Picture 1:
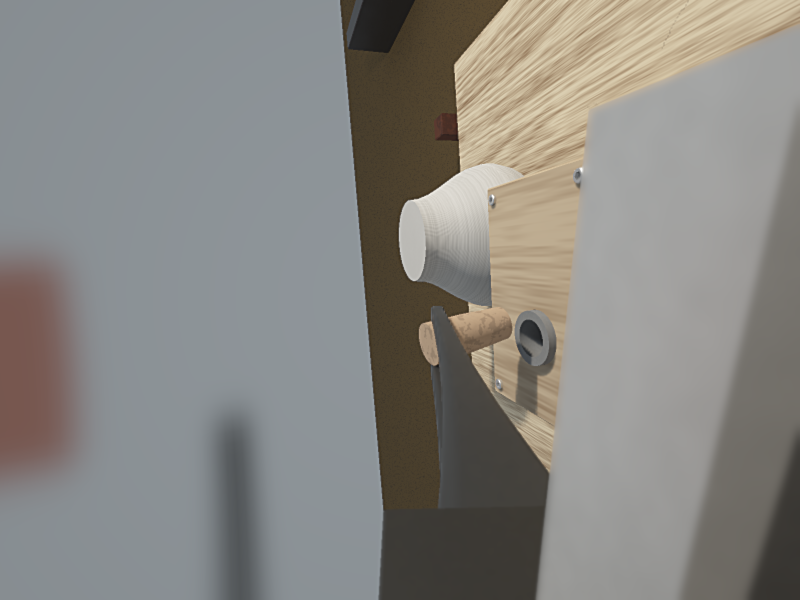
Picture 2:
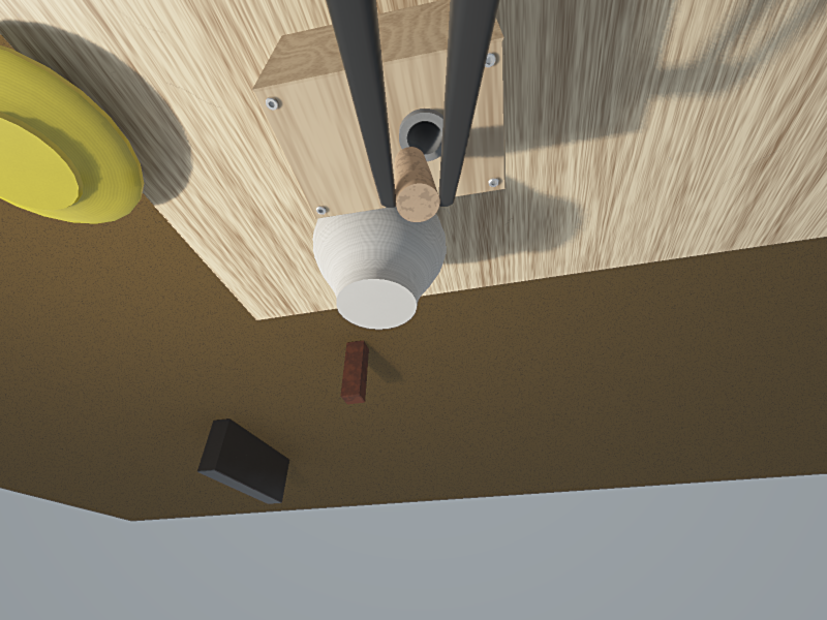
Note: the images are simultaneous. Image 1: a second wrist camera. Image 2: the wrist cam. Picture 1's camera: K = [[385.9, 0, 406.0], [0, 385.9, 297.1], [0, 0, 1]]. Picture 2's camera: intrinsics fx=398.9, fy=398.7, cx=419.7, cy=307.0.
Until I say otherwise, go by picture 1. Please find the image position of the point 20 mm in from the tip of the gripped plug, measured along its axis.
[455, 336]

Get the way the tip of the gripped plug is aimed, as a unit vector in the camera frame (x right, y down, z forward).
[0.90, -0.21, 0.37]

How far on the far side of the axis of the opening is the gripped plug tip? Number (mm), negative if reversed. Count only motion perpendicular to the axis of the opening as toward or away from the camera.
1.3

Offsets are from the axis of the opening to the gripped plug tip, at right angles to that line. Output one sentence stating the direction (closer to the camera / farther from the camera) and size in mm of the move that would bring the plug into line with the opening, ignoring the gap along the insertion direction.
Move it 1.3 mm closer to the camera.

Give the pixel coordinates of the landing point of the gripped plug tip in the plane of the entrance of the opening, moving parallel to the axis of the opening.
[525, 319]

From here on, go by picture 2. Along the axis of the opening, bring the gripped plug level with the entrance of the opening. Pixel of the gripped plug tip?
[410, 148]

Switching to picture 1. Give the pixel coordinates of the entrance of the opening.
[530, 338]

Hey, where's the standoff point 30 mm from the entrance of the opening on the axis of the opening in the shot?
[457, 349]

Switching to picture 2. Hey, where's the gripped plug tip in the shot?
[410, 162]

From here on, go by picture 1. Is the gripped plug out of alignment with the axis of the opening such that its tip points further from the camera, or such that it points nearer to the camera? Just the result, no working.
Further

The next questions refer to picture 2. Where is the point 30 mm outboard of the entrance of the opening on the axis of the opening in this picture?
[426, 182]

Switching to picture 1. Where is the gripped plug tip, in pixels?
[501, 323]

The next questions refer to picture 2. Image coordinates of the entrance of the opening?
[424, 138]

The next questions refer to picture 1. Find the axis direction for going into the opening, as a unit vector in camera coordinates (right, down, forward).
[0.95, -0.10, 0.31]

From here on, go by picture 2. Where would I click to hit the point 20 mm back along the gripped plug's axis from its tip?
[415, 187]

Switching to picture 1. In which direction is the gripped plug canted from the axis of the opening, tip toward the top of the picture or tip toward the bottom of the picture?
Up

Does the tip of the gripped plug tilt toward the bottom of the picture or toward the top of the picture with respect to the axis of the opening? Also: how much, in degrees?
7 deg up
